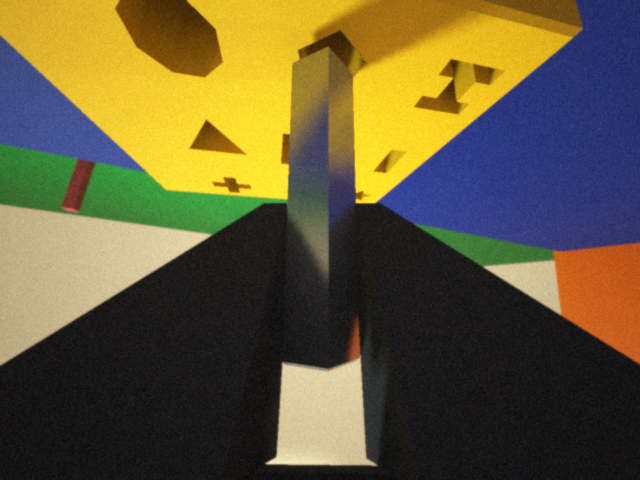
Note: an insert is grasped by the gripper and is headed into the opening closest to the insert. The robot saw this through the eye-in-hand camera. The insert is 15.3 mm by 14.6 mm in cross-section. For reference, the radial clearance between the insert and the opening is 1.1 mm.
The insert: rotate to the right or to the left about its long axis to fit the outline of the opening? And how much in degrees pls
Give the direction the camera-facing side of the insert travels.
0 deg
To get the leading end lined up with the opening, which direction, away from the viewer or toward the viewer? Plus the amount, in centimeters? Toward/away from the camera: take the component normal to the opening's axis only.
0.23 cm away
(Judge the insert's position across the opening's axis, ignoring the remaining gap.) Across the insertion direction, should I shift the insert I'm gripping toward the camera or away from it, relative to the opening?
I should shift it away from the camera.
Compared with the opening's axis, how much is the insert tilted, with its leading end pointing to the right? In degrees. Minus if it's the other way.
0
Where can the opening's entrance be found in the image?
(330, 67)
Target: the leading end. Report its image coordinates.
(321, 75)
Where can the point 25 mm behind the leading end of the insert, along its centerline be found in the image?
(320, 163)
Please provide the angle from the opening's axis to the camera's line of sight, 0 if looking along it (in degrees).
42
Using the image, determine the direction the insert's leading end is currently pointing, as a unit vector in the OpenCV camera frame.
[0.01, -0.98, 0.20]
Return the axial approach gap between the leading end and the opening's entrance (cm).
0.49
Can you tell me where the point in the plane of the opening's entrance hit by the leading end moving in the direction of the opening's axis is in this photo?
(321, 59)
